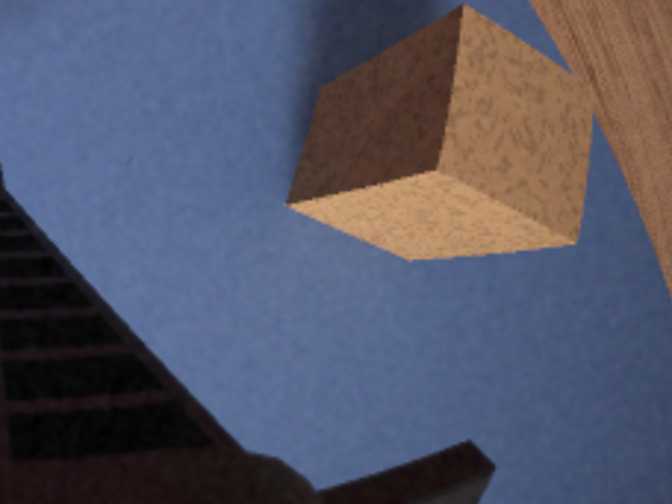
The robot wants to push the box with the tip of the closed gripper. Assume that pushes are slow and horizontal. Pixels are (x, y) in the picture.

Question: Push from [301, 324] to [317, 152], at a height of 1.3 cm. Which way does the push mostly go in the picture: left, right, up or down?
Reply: up

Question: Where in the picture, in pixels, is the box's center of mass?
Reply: [437, 155]

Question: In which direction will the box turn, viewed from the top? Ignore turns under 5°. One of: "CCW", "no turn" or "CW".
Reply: CW
